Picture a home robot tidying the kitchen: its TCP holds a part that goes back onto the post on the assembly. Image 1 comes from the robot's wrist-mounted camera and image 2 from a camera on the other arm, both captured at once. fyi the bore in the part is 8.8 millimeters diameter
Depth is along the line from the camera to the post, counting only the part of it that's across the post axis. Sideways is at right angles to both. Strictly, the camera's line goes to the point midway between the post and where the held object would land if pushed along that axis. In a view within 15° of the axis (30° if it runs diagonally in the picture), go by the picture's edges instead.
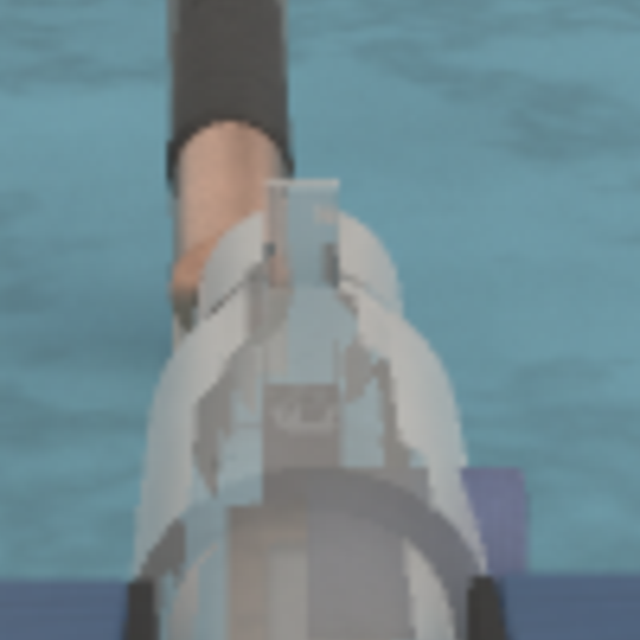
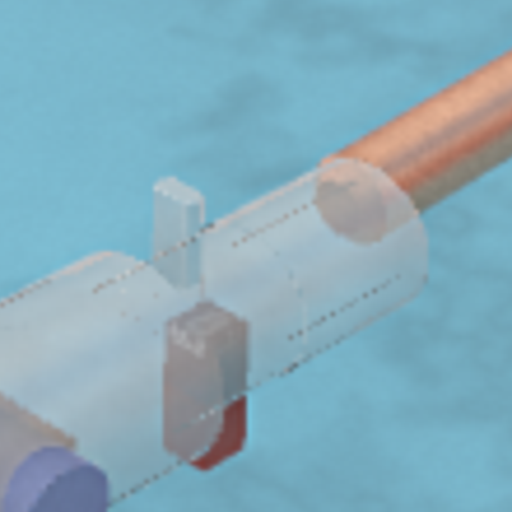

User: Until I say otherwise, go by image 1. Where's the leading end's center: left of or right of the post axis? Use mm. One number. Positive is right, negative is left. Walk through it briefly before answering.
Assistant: Leading end at (298, 301), post at (231, 300)
Gap along the axis ≈ 0.8 mm
Pushed straight on, it lands at (298, 297)
Its miss has a component of 66.9 px right
Scale that way ≈ 15.32 px/mm
Offset = 66.9 / 15.32 = 4.4 mm
=> 4.4

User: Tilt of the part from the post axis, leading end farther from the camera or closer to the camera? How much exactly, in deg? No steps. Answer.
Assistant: Farther, 2°
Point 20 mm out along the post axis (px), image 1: (232, 413)
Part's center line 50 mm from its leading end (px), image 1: (309, 604)
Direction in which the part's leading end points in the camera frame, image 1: [0.03, -0.40, 0.91]
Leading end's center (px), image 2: (371, 231)
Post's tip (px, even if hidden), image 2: (338, 208)
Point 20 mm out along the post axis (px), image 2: (165, 312)
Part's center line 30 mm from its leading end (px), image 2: (100, 379)
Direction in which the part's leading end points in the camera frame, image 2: [0.59, -0.38, 0.71]
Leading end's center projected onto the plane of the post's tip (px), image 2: (377, 227)

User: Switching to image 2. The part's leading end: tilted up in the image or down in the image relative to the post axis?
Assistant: Down

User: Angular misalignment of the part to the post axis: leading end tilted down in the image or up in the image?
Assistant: Down
